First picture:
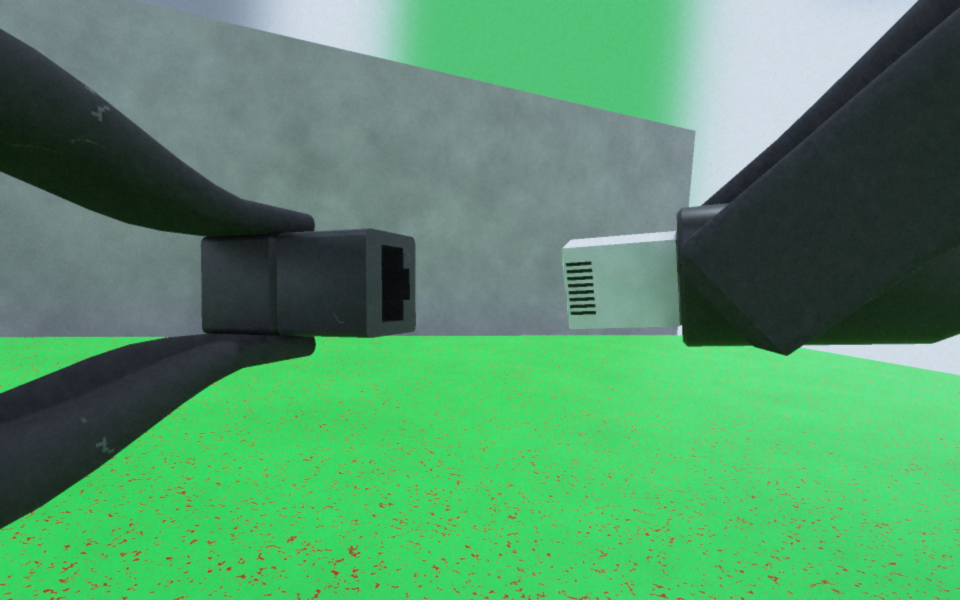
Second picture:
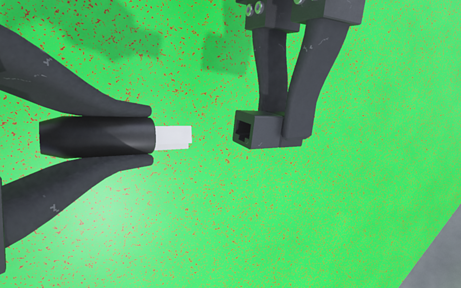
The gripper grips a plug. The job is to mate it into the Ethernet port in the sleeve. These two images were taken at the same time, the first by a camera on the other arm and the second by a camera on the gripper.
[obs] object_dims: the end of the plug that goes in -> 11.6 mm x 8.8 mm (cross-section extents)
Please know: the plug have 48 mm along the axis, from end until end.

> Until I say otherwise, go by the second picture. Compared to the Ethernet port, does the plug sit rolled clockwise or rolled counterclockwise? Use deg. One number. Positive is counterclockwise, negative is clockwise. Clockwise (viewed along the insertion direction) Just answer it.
15

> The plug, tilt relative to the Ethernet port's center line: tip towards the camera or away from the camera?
Away

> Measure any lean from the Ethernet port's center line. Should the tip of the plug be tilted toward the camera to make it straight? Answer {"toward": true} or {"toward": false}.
{"toward": true}

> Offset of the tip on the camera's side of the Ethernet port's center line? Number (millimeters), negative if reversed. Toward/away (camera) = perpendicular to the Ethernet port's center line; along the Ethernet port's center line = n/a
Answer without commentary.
-0.8

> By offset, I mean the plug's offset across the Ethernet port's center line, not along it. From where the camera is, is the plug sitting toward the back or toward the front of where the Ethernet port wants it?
back
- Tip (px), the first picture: [569, 283]
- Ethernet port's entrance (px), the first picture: [393, 283]
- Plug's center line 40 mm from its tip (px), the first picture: [905, 265]
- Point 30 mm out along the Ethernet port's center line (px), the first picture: [583, 281]
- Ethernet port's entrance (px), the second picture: [242, 129]
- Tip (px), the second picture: [185, 134]
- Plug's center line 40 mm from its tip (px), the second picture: [71, 137]
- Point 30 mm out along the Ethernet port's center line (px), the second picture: [180, 129]
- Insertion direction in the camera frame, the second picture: [0.86, -0.04, 0.51]
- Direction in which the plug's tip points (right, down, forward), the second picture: [0.83, -0.04, 0.55]
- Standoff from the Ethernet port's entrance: 27.5 mm
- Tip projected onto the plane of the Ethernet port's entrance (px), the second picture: [241, 133]
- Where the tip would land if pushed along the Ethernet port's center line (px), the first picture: [400, 285]
